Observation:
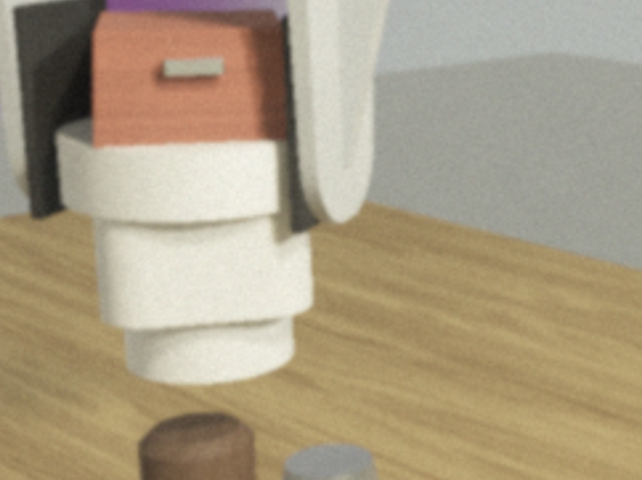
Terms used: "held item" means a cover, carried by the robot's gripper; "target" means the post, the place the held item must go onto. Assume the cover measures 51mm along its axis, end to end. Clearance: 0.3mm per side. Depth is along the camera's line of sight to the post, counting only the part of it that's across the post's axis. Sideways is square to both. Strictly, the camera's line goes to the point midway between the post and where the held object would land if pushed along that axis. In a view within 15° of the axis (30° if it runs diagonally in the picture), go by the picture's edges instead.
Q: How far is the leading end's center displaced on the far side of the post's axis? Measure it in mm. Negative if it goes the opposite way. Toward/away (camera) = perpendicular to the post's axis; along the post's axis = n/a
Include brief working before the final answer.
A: Leading end at [211, 358], post at [195, 427]
Gap along the axis ≈ 10.0 mm
Pushed straight on, it lands at [215, 420]
Its miss has a component of 5.3 px further from the camera
Scale that way ≈ 2.38 px/mm
Offset = 5.3 / 2.38 = 2.2 mm
Final answer: 2.2
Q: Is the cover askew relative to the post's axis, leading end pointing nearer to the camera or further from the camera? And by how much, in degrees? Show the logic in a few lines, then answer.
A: If it were straight, the cover would be seen about 71° from end-on
It's seen about 71° from end-on
Its top leans 71 - 71 = 0°
Final answer: 0°
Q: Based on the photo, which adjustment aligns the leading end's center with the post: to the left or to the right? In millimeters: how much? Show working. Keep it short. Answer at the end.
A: Leading end at [211, 358], post at [195, 427]
Gap along the axis ≈ 10.0 mm
Pushed straight on, it lands at [215, 420]
Its miss has a component of 20.2 px to the right
Scale that way ≈ 7.04 px/mm
Offset = 20.2 / 7.04 = 2.9 mm
Final answer: Left, 2.9 mm
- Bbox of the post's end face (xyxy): [150, 412, 240, 444]
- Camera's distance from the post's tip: 24.0 cm
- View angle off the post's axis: 69°
